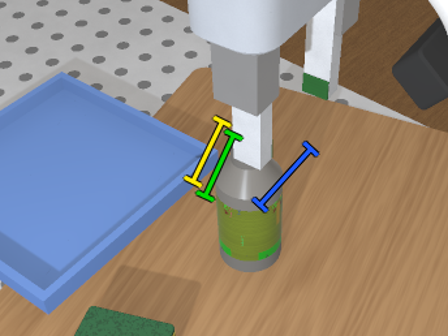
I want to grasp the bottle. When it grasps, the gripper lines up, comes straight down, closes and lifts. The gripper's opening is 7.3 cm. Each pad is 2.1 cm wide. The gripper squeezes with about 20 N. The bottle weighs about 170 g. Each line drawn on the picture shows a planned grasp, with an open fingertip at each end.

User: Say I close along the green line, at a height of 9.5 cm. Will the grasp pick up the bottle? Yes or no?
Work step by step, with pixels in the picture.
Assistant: Open fingertips: (205, 196) and (233, 135)
Way in: clear.
The fingers overlap it by 3.2 cm from their tips.
They meet a corner or a slope.
That's too steep for friction to hold.
Answer: No
